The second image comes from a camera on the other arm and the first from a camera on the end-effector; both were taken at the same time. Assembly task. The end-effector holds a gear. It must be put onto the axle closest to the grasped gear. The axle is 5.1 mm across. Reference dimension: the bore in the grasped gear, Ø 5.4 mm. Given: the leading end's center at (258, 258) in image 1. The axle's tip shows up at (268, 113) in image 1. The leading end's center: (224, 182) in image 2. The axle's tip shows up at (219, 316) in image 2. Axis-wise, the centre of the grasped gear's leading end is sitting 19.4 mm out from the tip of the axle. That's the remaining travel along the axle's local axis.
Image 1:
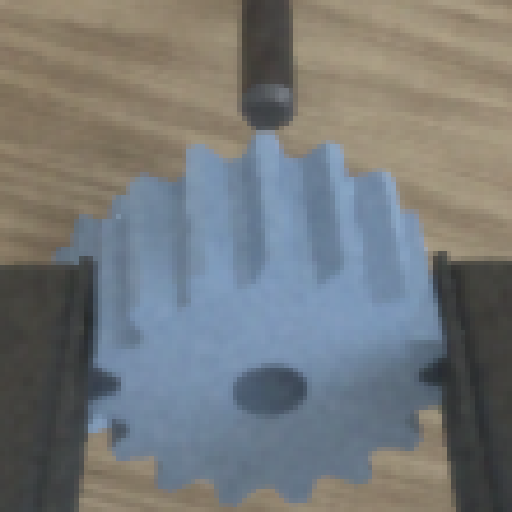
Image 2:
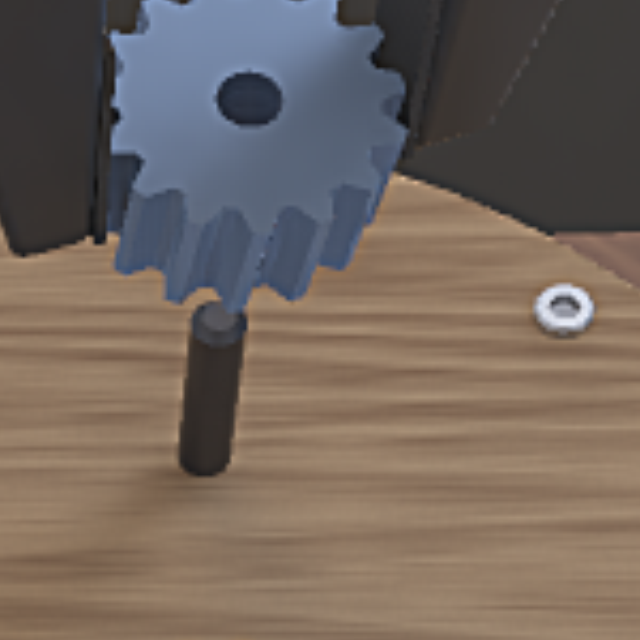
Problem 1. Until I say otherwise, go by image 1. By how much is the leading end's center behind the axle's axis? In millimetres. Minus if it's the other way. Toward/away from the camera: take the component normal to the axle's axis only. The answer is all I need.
0.0
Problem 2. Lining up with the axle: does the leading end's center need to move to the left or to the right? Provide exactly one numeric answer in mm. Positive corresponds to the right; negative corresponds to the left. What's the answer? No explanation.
+0.9
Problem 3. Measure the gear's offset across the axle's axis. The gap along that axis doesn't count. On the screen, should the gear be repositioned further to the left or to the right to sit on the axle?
It should be repositioned further to the right.
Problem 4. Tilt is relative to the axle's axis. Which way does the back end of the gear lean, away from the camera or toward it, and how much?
Away from the camera, 7.0 degrees.
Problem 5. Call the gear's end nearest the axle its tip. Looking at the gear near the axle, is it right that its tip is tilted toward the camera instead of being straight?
Yes
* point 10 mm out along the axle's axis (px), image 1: (269, 183)
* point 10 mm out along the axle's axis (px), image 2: (227, 248)
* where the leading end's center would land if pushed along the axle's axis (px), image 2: (209, 318)
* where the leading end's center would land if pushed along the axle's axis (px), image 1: (257, 113)
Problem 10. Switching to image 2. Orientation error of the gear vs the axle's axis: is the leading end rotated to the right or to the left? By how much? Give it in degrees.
left, 6.1°
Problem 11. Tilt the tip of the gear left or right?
Right
